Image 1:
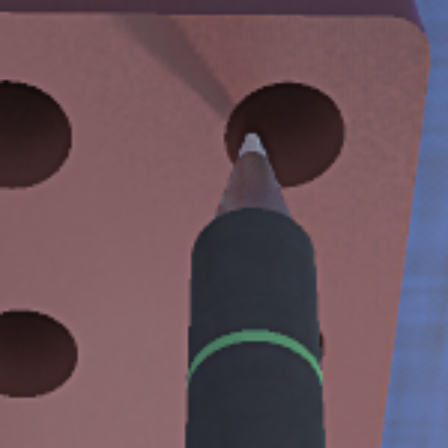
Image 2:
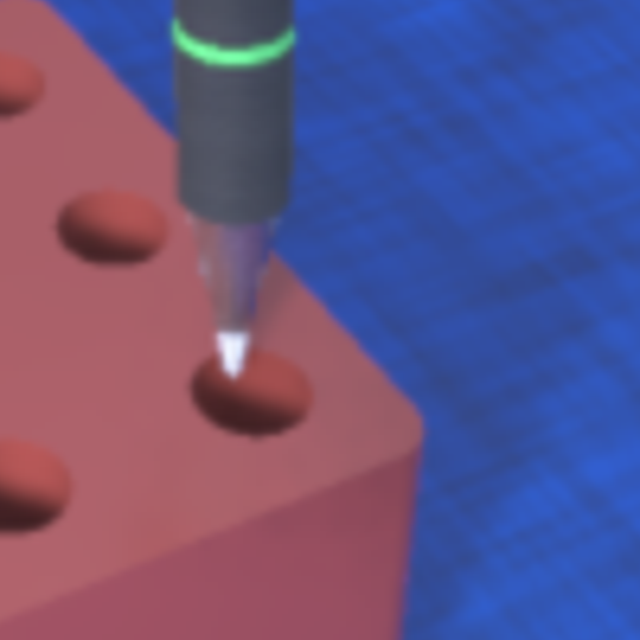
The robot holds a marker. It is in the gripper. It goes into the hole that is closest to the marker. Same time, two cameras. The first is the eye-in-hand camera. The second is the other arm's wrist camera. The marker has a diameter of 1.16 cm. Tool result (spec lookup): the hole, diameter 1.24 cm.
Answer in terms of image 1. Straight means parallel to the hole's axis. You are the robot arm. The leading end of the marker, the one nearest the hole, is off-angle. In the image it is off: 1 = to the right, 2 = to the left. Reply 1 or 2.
1
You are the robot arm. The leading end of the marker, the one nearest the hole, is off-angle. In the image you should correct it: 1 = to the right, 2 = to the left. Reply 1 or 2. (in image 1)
2
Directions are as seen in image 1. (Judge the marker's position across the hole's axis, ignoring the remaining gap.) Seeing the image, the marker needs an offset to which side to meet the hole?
The right
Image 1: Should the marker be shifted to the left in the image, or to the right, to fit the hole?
It should be shifted to the right.
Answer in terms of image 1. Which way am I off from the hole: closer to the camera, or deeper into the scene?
Closer to the camera.
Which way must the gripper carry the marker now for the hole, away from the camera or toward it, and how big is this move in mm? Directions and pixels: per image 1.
Away from the camera, 0.7 mm.
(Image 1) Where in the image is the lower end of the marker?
(251, 137)
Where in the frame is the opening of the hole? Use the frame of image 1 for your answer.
(284, 136)
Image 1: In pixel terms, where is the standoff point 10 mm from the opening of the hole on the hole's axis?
(295, 190)
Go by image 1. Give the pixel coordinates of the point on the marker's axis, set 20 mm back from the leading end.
(253, 250)
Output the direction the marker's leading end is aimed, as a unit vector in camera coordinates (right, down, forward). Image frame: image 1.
[-0.04, -0.70, 0.71]
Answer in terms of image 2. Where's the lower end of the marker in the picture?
(233, 369)
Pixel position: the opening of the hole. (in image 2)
(251, 392)
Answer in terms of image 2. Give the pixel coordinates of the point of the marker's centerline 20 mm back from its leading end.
(233, 204)
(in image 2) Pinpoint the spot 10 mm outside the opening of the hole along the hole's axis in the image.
(256, 315)
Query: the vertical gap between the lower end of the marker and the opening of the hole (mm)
0.2
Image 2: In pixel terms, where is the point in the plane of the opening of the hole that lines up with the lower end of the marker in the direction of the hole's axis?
(232, 370)
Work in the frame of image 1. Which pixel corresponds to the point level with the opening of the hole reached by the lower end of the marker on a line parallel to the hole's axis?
(251, 136)
